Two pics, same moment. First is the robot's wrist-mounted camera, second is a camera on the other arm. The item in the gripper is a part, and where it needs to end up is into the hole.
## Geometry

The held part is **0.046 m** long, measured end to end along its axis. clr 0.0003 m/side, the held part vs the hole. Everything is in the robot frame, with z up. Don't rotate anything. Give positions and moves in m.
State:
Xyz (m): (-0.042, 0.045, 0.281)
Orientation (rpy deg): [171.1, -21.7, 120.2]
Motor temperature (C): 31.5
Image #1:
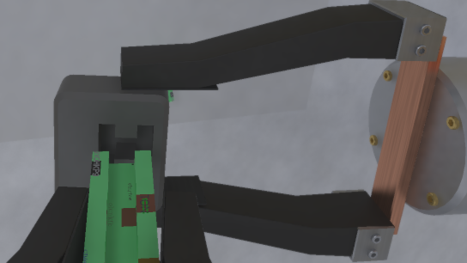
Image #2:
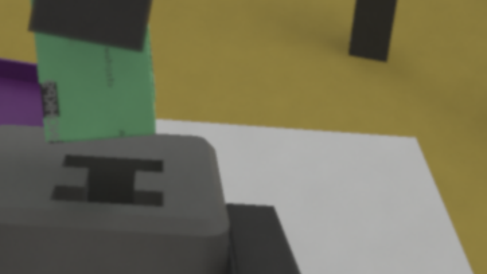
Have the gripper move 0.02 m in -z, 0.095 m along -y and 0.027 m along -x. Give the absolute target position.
(-0.069, -0.050, 0.261)

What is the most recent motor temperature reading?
31.5 C
